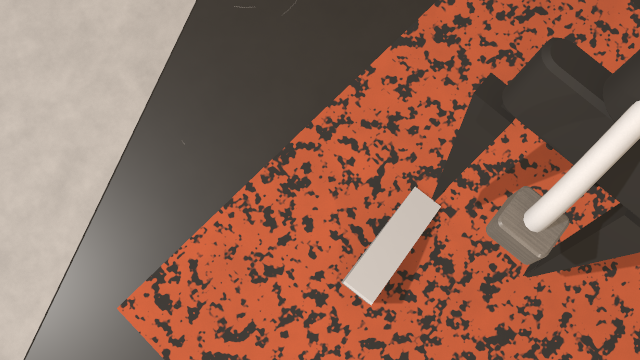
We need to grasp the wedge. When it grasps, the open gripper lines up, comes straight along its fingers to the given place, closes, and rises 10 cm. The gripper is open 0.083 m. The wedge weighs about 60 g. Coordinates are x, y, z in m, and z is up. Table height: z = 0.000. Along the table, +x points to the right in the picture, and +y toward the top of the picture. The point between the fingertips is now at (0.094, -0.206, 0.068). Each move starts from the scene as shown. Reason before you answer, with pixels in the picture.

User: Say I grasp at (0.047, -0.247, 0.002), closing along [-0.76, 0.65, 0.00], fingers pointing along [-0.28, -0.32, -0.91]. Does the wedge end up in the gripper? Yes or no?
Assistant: Open fingertips: (370, 252) and (448, 319)
Their height above the table: 0.002 m
Way in: a finger hits the wedge at (387, 233).
Answer: No

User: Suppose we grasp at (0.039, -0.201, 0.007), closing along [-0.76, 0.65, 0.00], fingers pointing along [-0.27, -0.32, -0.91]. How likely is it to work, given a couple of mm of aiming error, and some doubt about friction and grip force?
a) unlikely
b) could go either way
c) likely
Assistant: Open fingertips: (361, 196) and (438, 262)
Their height above the table: 0.007 m
Way in: clear.
The fingers overlap it by 0.011 m from their tips.
Width at the pads: 0.027 m
Once gripped, the pads press on it head-on.
Weight: about 60 g
Center of mass: (382, 258)
The pads can hold that.
Answer: c

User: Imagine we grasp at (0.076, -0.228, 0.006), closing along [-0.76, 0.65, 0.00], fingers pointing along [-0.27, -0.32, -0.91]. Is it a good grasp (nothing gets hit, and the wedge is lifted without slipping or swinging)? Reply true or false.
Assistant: Open fingertips: (405, 229) and (484, 295)
Their height above the table: 0.006 m
Way in: a finger hits the wedge at (415, 217).
Answer: false
